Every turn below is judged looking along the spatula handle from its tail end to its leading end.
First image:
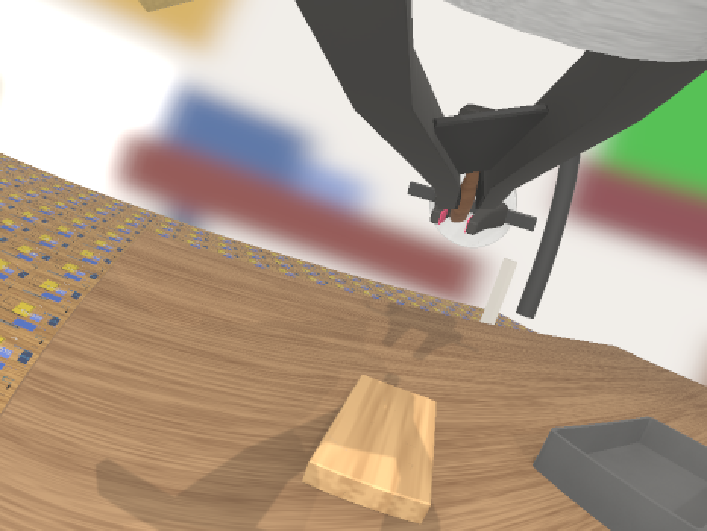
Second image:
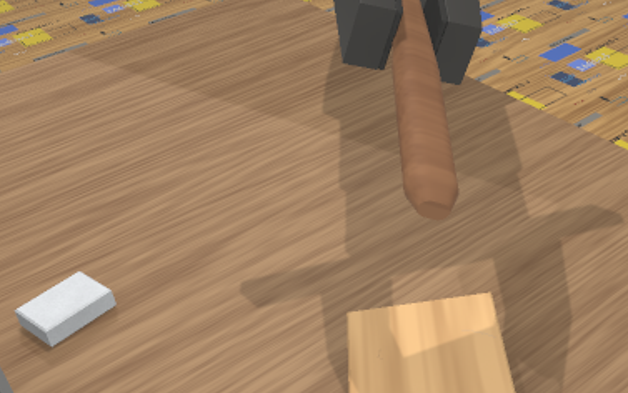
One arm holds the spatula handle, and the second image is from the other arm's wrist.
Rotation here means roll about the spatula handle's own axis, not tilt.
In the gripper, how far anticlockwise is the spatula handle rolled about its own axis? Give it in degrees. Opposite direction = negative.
10

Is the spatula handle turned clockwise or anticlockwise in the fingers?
anticlockwise
